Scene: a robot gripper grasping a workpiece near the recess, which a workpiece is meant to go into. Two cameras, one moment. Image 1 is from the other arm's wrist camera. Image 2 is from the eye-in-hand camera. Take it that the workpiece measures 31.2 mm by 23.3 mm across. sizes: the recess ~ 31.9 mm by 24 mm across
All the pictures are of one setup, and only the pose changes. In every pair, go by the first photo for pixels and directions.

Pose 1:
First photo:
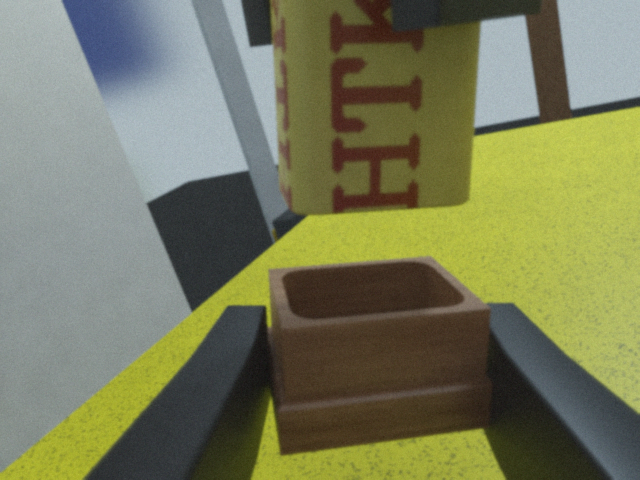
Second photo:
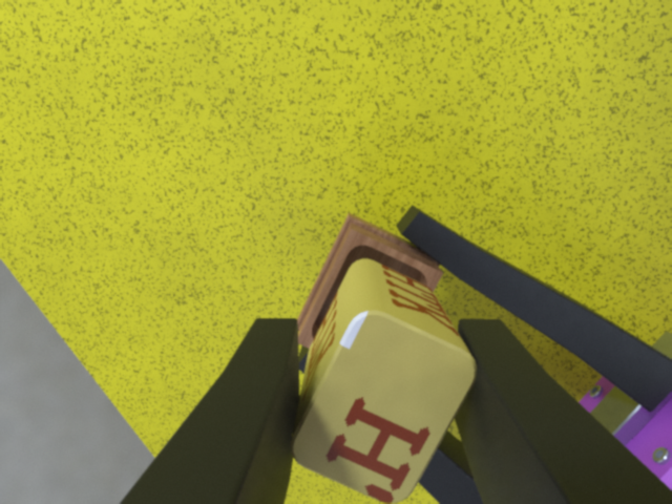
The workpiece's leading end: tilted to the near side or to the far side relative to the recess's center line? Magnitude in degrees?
0°
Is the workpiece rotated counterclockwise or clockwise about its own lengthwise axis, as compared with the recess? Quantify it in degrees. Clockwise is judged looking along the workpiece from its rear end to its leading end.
0°
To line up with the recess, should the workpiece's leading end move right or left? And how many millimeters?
Left, 0.1 mm
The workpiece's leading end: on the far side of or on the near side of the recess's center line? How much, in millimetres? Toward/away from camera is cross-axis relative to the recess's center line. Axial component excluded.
0.0 mm
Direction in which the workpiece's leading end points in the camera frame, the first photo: [0.02, 0.95, 0.31]

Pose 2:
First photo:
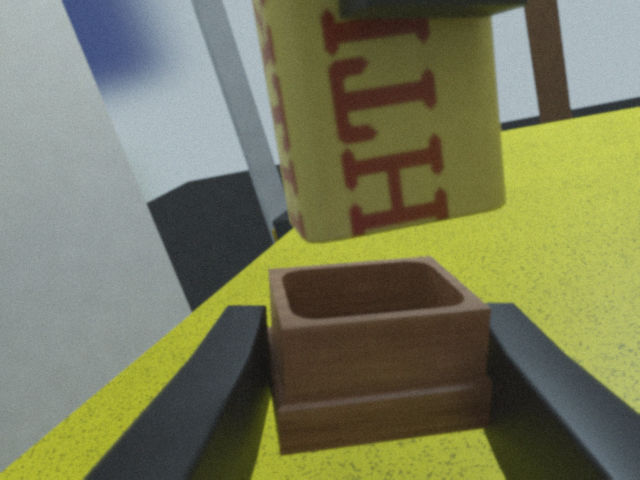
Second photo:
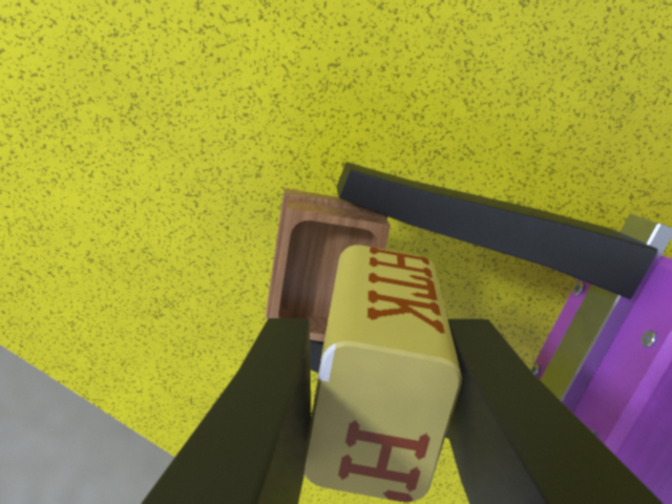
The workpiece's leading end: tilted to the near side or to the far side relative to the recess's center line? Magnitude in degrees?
Near side, 4°
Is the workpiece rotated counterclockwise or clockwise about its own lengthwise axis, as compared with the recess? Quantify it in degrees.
0°
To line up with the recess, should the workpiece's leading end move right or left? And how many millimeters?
Left, 3.8 mm
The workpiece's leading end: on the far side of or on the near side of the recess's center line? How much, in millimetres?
Near side, 11.3 mm
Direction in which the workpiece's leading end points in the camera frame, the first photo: [0.16, 0.96, 0.22]

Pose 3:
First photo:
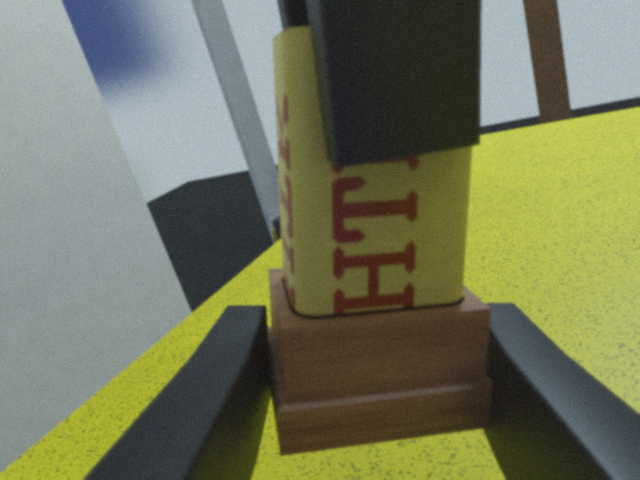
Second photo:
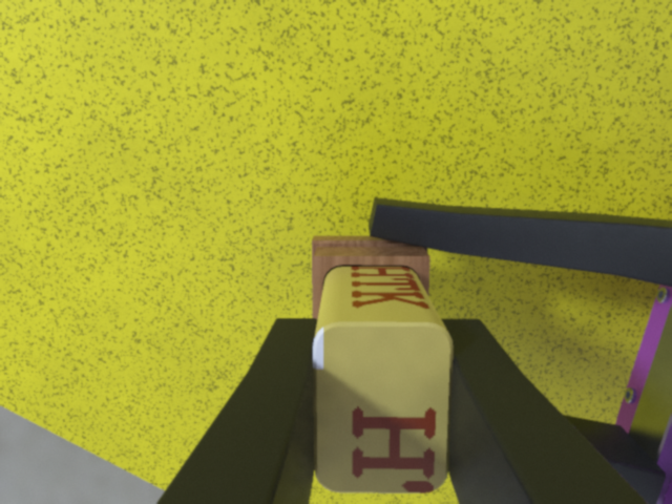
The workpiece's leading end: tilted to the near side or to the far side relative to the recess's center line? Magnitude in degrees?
0°
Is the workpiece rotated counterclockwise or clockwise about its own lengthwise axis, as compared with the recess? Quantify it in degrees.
0°
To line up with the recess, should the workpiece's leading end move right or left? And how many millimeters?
0.0 mm
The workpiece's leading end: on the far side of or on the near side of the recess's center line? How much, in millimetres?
0.0 mm
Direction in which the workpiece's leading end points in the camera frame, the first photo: [0.02, 0.95, 0.31]

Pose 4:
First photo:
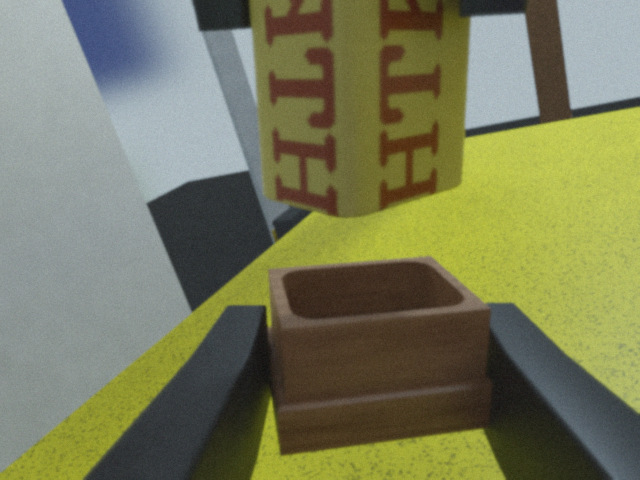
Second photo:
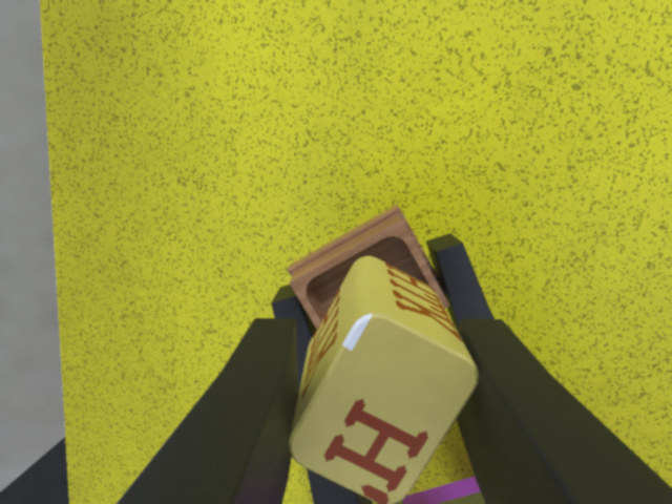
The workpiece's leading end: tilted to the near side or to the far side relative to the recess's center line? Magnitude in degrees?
Far side, 1°
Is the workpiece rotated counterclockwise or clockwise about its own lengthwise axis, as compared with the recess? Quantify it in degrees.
Counterclockwise, 32°
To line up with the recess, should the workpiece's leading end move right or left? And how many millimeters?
Right, 0.8 mm
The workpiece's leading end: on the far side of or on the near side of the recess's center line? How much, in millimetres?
Near side, 2.7 mm
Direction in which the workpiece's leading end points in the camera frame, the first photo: [0.04, 0.94, 0.33]

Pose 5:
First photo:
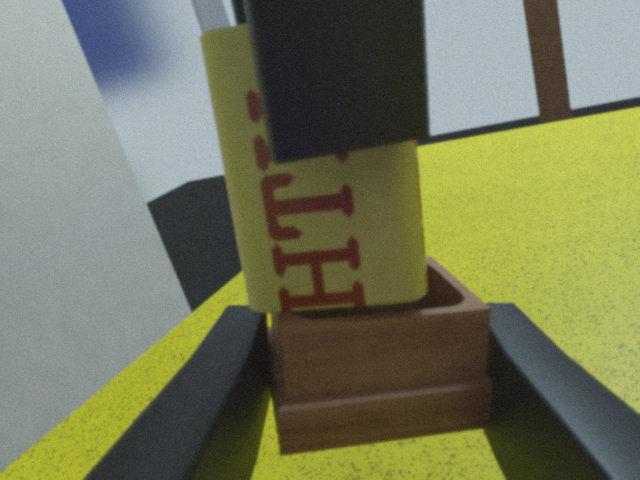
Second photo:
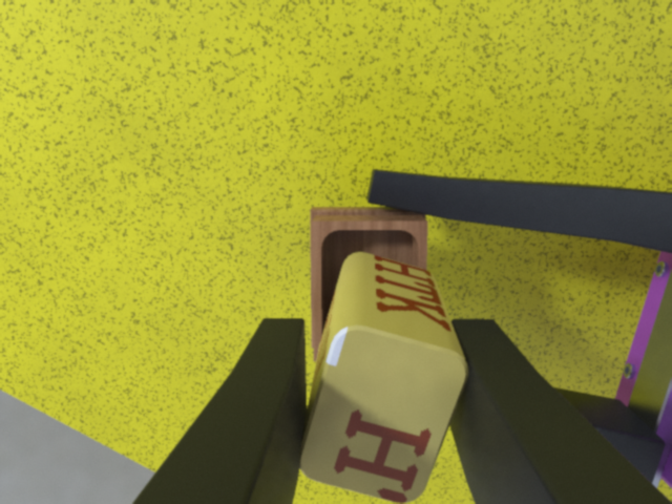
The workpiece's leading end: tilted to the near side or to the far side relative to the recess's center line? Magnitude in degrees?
0°
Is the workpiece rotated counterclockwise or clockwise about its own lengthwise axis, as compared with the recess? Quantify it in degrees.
Clockwise, 16°
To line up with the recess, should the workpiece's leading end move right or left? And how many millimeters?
Right, 5.3 mm
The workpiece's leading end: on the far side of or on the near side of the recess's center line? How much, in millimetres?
Near side, 2.9 mm
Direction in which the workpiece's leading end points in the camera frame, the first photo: [0.13, 0.95, 0.29]

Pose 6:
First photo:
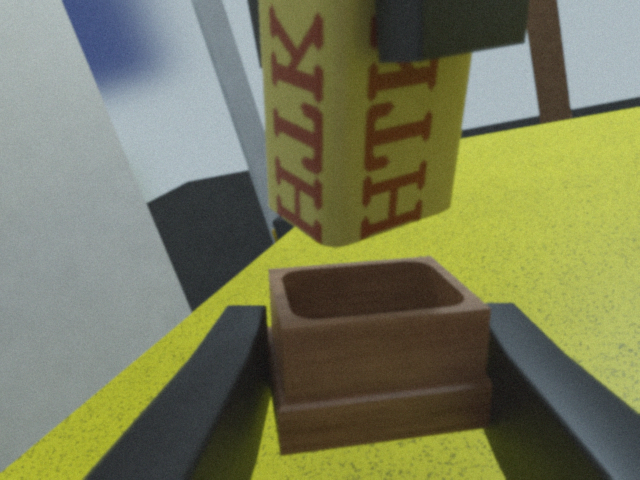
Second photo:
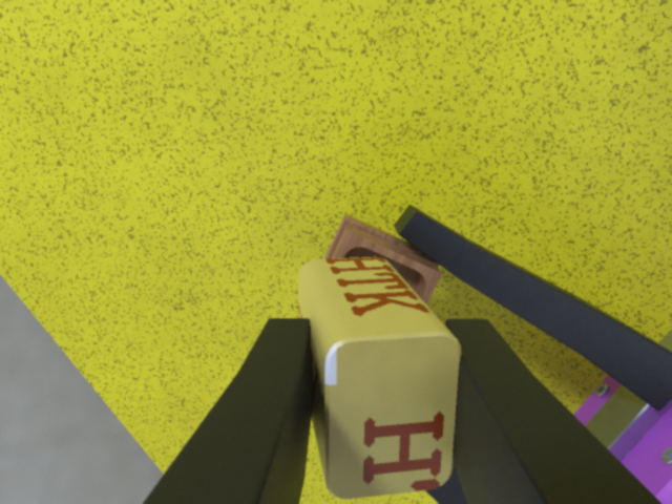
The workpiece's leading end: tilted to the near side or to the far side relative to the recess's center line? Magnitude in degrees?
Far side, 12°
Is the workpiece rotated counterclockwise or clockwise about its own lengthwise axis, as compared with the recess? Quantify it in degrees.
Counterclockwise, 24°
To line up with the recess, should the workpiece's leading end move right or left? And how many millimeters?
Right, 1.7 mm
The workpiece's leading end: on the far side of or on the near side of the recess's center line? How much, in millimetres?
Far side, 6.1 mm
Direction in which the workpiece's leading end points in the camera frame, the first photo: [0.00, 0.87, 0.50]
